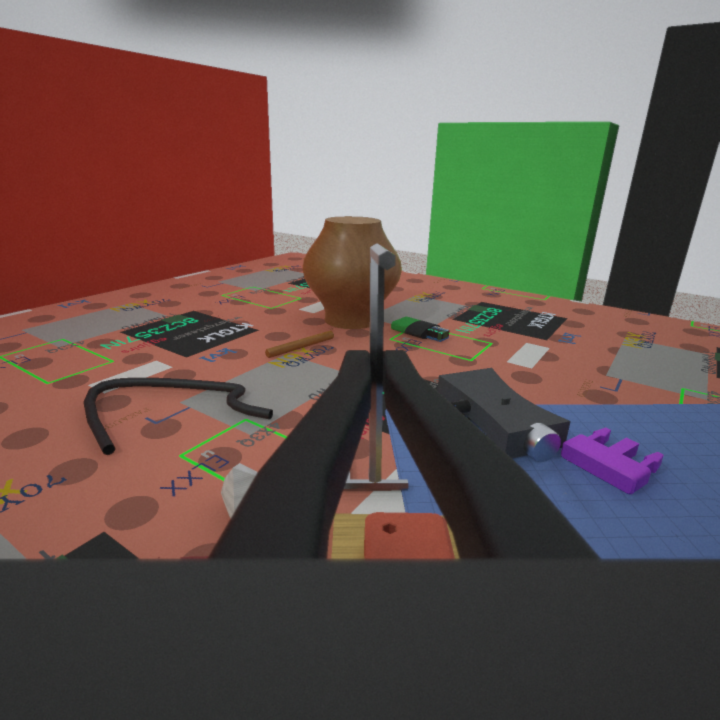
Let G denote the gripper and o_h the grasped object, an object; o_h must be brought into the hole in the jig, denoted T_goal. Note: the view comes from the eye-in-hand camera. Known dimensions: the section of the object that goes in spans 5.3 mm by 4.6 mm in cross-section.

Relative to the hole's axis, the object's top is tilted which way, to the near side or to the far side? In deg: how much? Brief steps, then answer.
Bottom at [375, 479]
50 mm back along its center line: [376, 353]
If it were straight, that would be at [380, 359]
The difference has a component of 6.5 px to the far side
At about 1.14 px/mm, that's 6.5 / 1.14 = 5.7 mm
Its top leans asin(5.7 / 50) = 7° that way, so its bottom points to the near side
Answer: 7° to the far side
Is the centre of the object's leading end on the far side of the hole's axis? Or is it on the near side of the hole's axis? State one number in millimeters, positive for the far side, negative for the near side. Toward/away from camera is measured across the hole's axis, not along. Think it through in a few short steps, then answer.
Bottom at [375, 479], hole at [389, 527]
Gap along the axis ≈ 19.8 mm
Pushed straight in, it lands at [373, 521]
Its miss has a component of 5.4 px to the far side
Scale that way ≈ 1.81 px/mm
Offset = 5.4 / 1.81 = 3.0 mm
Answer: 3.0
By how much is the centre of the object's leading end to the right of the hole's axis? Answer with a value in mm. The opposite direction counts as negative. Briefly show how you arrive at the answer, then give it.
Bottom at [375, 479], hole at [389, 527]
Gap along the axis ≈ 19.8 mm
Pushed straight in, it lands at [373, 521]
Its miss has a component of 17.2 px left
Scale that way ≈ 2.56 px/mm
Offset = 17.2 / 2.56 = 6.7 mm
Answer: -6.7
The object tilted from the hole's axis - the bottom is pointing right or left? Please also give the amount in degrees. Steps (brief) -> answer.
Bottom at [375, 479]
50 mm back along its center line: [376, 353]
If it were straight, that would be at [380, 359]
The difference has a component of 5.1 px left
At about 2.91 px/mm, that's 5.1 / 2.91 = 1.8 mm
Its top leans asin(1.8 / 50) = 2° that way, so its bottom points right
Answer: 2° right
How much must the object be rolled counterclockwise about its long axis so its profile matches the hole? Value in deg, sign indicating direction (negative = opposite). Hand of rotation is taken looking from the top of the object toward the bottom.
-3
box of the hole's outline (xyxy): [383, 522, 396, 532]
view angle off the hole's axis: 48°
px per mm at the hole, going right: 2.6
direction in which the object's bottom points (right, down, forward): [0.00, 0.96, 0.28]
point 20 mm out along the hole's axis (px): [392, 485]
